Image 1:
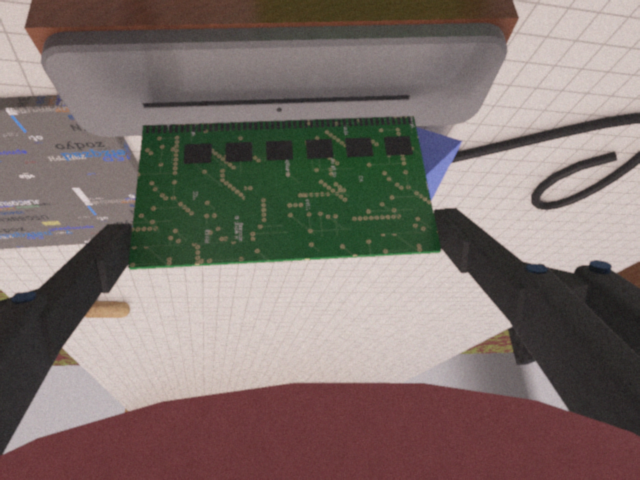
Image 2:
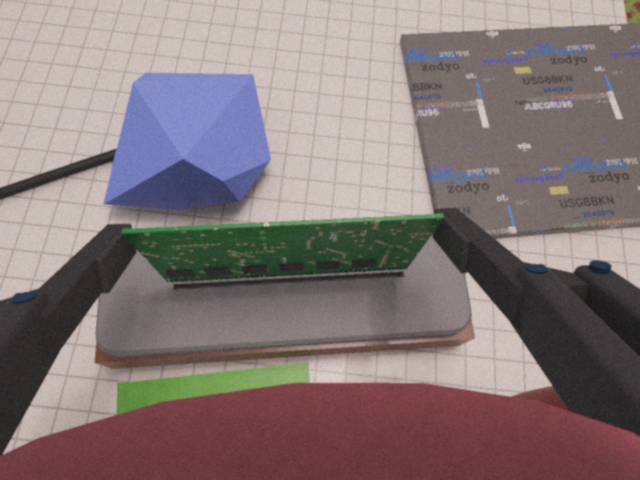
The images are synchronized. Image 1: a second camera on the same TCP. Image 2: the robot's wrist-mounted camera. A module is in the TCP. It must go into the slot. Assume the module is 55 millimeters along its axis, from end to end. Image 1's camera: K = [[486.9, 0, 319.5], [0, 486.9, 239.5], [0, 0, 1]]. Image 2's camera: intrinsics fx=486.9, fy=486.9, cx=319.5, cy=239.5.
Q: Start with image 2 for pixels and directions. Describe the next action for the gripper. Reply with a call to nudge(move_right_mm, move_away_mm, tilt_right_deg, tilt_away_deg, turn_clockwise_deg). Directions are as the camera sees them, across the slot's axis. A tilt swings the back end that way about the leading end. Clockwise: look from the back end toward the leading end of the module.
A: nudge(0.5, 0.0, 0, 0, 0)
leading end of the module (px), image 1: (281, 121)
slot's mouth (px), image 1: (278, 101)
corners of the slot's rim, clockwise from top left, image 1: (146, 103), (405, 95), (404, 100), (148, 108)
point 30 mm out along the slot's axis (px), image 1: (282, 169)
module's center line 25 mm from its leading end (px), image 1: (284, 179)
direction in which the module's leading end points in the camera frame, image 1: [-0.08, -0.90, 0.43]
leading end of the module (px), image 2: (289, 274)
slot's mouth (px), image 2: (290, 280)
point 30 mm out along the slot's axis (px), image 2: (289, 258)
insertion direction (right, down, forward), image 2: [-0.05, 0.35, 0.94]
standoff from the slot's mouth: 9 mm
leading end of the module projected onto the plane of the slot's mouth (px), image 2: (289, 280)
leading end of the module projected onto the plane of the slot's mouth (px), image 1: (280, 101)
